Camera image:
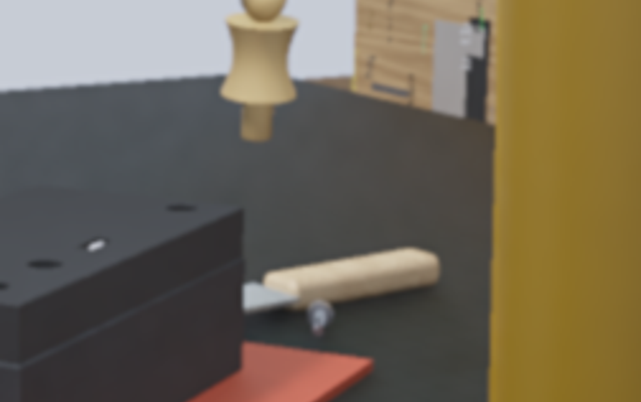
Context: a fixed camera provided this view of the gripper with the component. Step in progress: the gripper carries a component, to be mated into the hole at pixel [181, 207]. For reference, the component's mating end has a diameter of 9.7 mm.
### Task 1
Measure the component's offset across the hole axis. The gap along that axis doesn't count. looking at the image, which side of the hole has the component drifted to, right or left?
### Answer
right
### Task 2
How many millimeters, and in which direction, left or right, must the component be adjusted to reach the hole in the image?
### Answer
23.7 mm, left
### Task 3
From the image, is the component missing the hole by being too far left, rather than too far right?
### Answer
No
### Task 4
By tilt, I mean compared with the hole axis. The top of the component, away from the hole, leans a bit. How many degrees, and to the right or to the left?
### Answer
2° to the right
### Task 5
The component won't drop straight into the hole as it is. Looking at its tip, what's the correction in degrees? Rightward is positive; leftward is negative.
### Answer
+2°
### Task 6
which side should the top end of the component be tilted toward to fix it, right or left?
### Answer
left
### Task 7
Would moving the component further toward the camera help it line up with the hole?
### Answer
No
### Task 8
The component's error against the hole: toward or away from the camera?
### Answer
Toward
